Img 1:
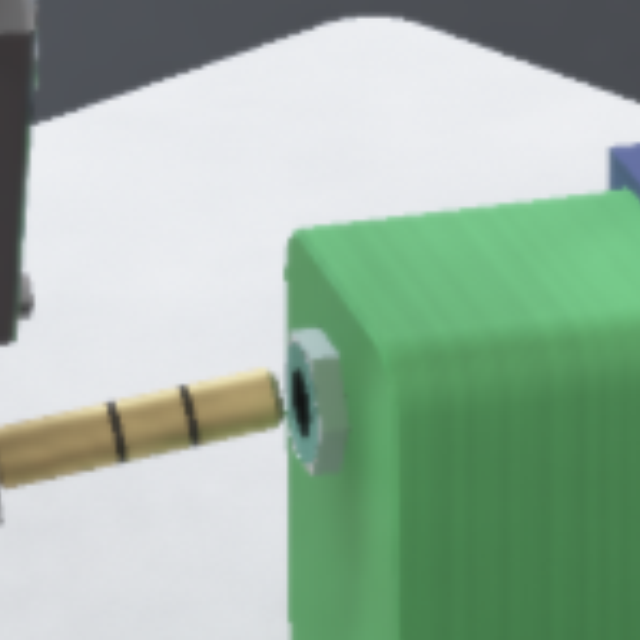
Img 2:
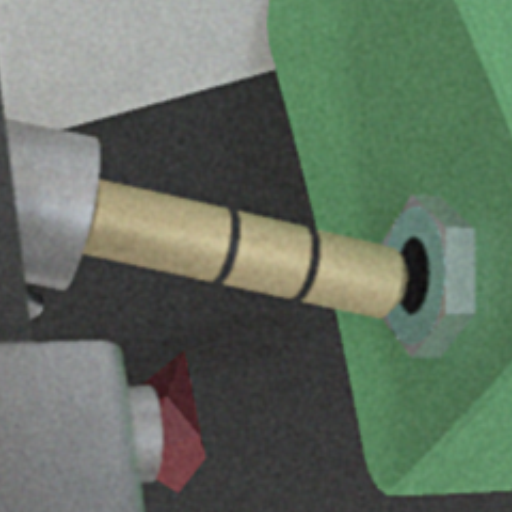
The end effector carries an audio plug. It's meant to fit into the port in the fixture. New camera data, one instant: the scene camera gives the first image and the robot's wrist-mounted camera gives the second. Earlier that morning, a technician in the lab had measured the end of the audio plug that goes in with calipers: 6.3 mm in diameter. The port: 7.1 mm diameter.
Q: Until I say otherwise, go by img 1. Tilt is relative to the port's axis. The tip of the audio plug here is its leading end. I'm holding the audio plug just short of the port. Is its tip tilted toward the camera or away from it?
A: Toward the camera.
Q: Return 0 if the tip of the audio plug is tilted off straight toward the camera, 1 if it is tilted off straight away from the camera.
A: 0
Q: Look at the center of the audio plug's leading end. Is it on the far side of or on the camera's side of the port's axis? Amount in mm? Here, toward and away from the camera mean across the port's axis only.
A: 0.4 mm to the camera's side
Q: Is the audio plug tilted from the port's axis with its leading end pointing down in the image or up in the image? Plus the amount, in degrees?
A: 5° up
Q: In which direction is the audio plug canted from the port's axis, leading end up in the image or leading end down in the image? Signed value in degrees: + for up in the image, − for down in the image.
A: 5
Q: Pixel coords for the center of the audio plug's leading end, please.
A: (279, 395)
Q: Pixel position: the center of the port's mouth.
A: (301, 403)
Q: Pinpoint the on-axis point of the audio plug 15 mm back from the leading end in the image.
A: (135, 428)
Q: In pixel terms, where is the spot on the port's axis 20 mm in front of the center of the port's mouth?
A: (109, 427)
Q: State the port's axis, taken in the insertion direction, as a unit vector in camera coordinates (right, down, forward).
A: [0.96, -0.10, 0.26]
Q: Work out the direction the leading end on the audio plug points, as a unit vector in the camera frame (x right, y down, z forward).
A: [0.97, -0.21, 0.13]
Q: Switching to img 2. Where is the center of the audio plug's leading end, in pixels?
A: (394, 284)
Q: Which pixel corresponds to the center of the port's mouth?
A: (412, 275)
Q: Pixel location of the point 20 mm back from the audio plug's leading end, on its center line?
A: (190, 238)
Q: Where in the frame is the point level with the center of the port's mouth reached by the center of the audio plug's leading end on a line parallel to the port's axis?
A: (415, 285)
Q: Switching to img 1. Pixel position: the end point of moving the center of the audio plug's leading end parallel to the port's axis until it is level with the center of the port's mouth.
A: (301, 393)
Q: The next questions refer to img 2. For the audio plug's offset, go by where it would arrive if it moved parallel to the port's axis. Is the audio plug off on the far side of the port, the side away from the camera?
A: No
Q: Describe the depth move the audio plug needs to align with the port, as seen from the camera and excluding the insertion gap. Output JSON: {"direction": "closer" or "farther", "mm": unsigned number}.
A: {"direction": "farther", "mm": 0.7}
